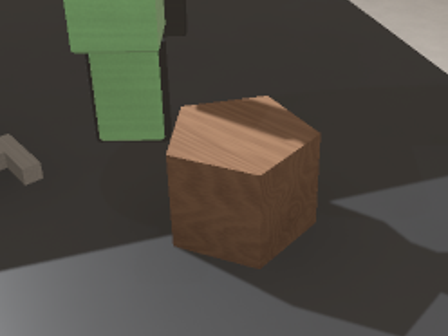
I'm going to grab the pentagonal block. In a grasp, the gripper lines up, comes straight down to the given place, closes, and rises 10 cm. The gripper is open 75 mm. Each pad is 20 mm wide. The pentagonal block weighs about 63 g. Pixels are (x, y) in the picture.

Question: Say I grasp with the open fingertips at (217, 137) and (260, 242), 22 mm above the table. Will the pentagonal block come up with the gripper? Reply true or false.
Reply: true
